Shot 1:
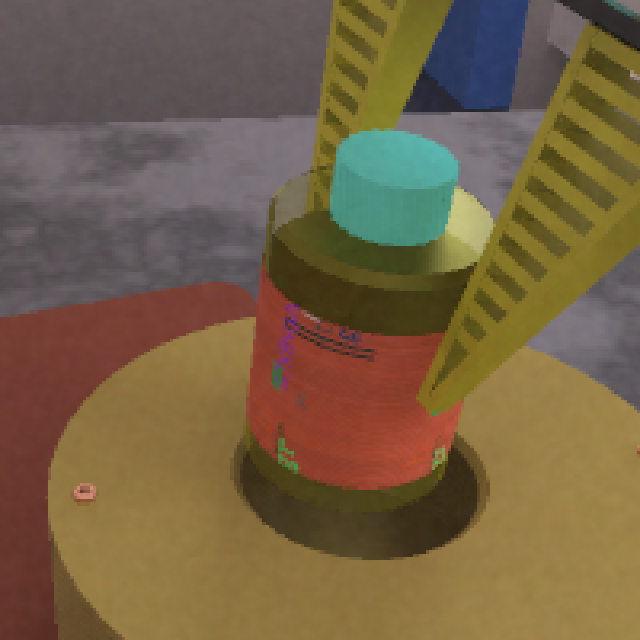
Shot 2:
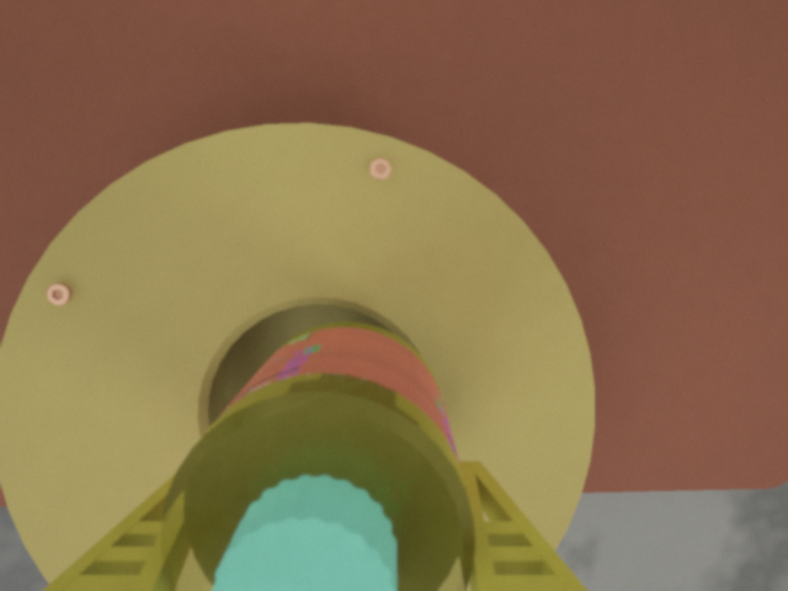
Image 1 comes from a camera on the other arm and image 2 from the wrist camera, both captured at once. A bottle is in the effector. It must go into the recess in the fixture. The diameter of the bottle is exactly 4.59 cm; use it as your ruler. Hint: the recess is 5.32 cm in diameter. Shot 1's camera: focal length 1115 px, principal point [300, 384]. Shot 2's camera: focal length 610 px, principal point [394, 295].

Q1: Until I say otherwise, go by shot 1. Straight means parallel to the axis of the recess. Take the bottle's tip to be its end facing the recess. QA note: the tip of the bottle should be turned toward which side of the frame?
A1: Right

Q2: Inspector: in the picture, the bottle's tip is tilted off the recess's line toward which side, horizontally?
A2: Left

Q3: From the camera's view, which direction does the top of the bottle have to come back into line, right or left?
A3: Left

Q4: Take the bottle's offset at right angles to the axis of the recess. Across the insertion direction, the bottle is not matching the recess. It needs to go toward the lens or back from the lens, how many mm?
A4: Toward the lens, 6 mm.

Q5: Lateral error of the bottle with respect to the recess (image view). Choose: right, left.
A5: Left

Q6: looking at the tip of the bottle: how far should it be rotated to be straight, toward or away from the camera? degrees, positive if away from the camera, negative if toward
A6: -5°
